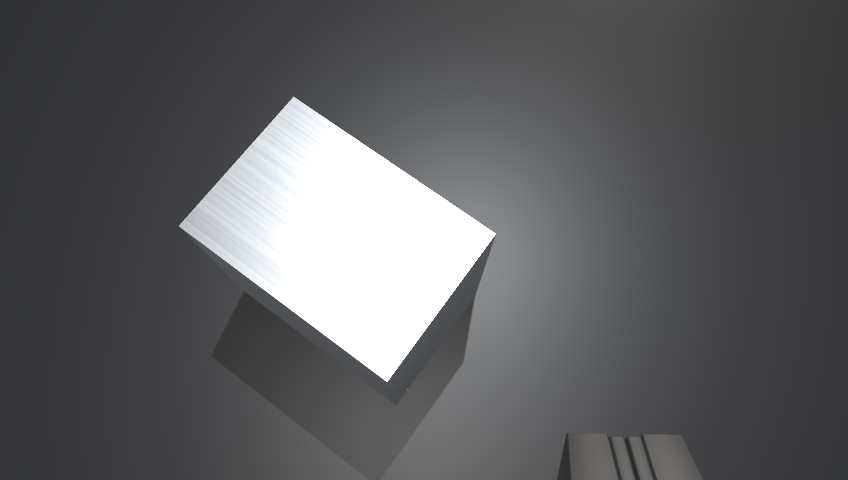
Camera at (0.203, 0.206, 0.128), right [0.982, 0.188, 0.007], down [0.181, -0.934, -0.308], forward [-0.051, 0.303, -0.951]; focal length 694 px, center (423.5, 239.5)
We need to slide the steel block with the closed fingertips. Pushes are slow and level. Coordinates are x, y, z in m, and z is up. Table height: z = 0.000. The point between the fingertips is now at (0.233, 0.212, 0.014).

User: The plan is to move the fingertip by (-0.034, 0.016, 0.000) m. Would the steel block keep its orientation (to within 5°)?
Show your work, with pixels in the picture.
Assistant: The push goes from (616, 464) to (424, 325).
In the picture, it goes mostly left.
The center of mass is at (350, 266). Projected to the push's height, it's at (352, 274).
The push's line passes through the center of mass.
Pushing left, through the center of mass, slides it with almost no turn.
Answer: Yes.

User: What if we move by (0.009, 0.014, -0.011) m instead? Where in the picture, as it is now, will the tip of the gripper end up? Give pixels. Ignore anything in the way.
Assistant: (658, 394)
